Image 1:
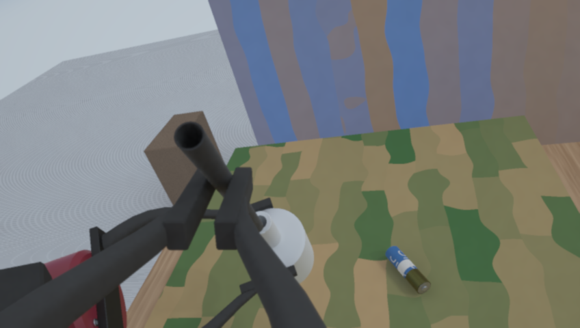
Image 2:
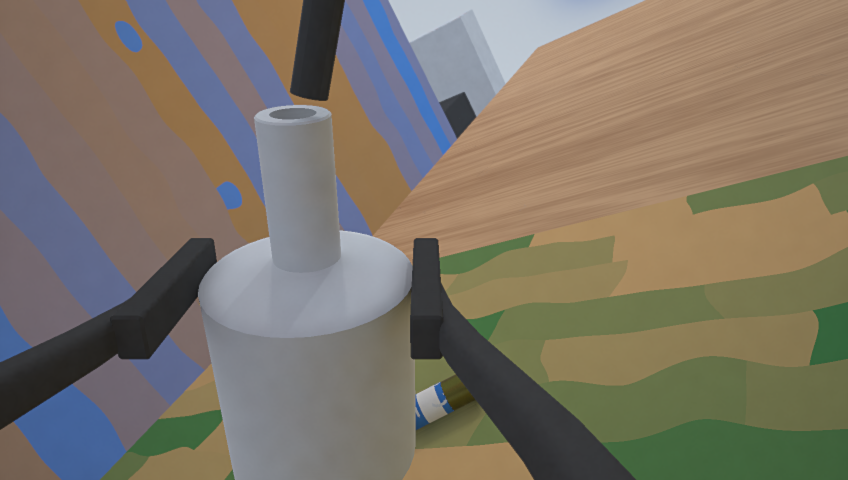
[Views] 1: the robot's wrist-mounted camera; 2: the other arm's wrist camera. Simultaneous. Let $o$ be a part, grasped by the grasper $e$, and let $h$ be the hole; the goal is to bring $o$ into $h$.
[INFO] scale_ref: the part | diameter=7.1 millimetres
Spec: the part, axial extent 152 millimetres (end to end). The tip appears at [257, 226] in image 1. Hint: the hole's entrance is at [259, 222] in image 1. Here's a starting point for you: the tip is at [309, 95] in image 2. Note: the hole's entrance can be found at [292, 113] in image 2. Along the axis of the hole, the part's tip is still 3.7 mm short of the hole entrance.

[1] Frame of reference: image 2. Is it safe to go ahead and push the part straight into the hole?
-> Not yet. Tilt the part's rear end 14 degrees to the left, pivoting on its tip. Move the part 3.3 mm to the left and 2.2 mm further from the camera. Then guide it straight in.
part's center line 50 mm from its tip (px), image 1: [246, 212]
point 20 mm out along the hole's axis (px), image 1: [251, 210]
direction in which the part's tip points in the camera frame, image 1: [0.03, 0.29, 0.96]
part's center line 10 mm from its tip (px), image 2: [317, 40]
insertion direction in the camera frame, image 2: [0.00, 0.90, 0.44]
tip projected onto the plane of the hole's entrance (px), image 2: [310, 115]
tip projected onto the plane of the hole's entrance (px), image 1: [259, 228]
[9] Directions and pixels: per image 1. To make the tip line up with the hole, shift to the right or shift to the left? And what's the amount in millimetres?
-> right, 0.2 mm
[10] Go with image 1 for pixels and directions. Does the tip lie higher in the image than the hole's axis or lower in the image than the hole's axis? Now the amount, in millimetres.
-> lower, 4.0 mm
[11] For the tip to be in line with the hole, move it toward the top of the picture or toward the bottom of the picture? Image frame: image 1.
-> up
